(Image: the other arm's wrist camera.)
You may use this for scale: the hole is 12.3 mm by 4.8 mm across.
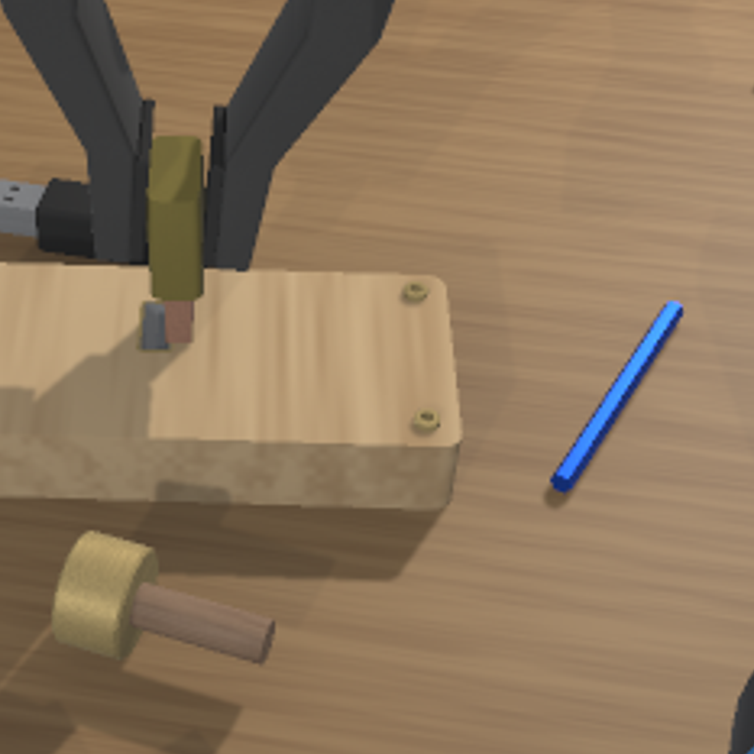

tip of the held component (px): [180, 317]
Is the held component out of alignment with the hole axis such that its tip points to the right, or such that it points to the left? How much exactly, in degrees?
right, 1.7°
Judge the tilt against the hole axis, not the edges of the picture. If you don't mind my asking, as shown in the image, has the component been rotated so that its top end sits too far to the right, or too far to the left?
Its top end sits 1.7° too far to the left.
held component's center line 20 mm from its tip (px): [177, 232]
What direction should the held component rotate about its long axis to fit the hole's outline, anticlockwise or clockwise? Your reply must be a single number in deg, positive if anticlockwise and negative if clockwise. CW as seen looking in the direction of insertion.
0.0
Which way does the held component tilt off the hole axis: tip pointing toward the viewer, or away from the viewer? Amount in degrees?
away, 7.8°
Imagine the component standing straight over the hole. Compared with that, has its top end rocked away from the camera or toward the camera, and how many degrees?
Toward the camera, 7.8 degrees.
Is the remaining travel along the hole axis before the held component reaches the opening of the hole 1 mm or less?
yes
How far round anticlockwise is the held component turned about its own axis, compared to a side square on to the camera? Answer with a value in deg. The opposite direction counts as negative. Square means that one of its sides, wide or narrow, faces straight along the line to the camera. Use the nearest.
-3.7
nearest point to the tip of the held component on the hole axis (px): [156, 321]
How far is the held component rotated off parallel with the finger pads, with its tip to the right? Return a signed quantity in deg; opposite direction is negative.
4.9
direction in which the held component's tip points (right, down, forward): [0.02, 0.61, 0.80]
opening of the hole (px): [156, 326]
